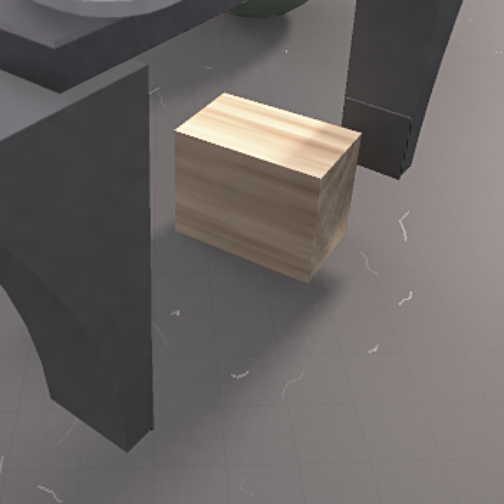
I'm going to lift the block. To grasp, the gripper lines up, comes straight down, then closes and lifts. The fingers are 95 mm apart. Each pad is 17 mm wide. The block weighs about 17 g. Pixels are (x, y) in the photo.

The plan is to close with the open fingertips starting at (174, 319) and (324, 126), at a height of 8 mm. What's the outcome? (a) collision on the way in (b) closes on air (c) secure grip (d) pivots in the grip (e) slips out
c
